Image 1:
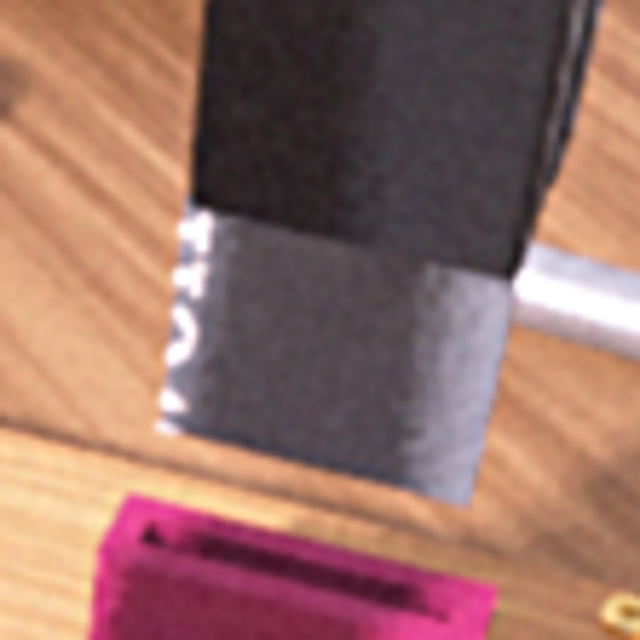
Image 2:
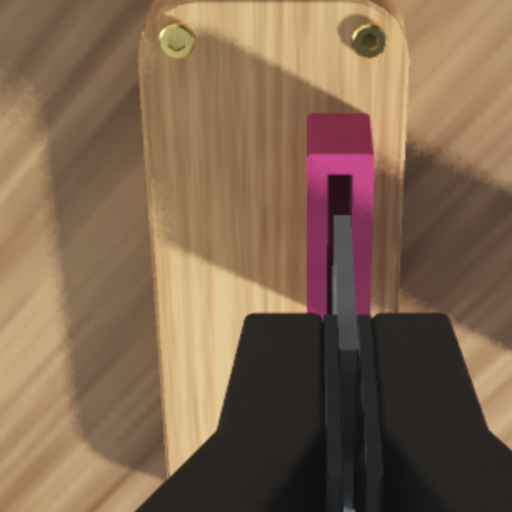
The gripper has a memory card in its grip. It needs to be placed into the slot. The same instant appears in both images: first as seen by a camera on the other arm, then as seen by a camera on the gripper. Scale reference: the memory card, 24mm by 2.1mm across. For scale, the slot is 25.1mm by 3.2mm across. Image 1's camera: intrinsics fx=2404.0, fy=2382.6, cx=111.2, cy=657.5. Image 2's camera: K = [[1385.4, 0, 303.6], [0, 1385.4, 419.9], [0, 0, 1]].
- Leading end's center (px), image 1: (314, 462)
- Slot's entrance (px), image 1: (296, 569)
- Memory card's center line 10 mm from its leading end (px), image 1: (333, 352)
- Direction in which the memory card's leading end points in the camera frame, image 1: [-0.08, 0.75, 0.65]
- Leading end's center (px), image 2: (340, 298)
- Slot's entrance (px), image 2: (339, 260)
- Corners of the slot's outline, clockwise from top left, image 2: (328, 174), (353, 174), (349, 340), (326, 340)
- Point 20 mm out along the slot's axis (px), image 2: (342, 336)
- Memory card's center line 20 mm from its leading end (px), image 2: (344, 382)
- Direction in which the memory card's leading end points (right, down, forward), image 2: [0.00, -0.56, 0.83]
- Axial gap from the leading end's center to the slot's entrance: 10 mm
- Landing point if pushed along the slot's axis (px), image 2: (339, 260)
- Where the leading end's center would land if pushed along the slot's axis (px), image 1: (296, 569)
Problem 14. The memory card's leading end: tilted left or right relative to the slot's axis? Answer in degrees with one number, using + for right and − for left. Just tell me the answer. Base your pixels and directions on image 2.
0
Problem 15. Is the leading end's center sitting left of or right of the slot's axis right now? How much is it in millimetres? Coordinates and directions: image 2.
0 mm
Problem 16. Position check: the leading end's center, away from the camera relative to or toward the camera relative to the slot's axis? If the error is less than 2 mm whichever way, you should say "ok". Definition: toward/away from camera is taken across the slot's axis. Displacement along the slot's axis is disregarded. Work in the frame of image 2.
ok
